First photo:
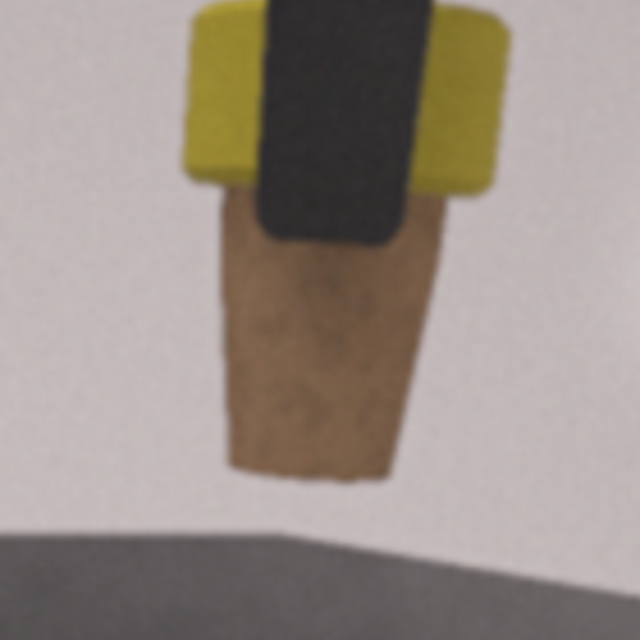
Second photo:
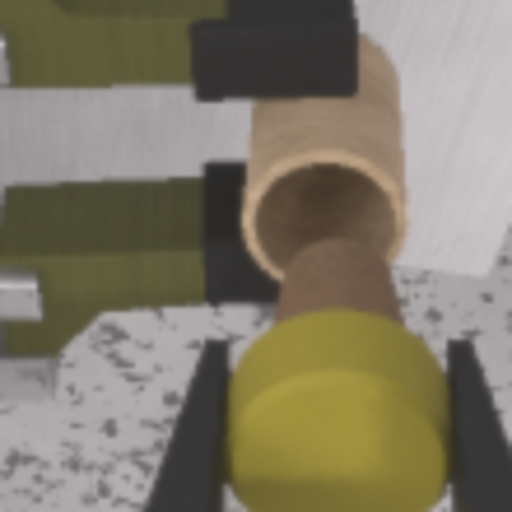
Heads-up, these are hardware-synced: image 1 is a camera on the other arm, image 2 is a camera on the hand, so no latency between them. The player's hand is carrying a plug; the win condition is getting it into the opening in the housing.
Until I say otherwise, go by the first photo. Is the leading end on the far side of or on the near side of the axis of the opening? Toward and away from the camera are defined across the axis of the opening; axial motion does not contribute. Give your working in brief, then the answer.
The first photo: leading end at (308,470), opening at (268,589)
The second photo: leading end at (338,285), opening at (325,225)
Let g be the gap along the axis, d the offset away from the first photo's camera, and s the offset to the right in the first photo
s ≈ 2.4 mm
In the first photo it looks 9.7 mm out along the axis: 0.98 g + 0.2 d = 9.7
In the second photo it looks 1.7 mm across the axis (right is positive): 1.0 d + 0.01 s = 1.7
Solving: g = 9.6 mm, d = 1.7 mm
Answer: far side
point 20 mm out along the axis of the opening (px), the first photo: (290,338)
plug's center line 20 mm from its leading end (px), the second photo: (338,386)
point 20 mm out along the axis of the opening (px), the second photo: (324,318)
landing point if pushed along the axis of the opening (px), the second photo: (338,242)
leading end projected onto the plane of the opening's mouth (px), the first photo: (298,587)
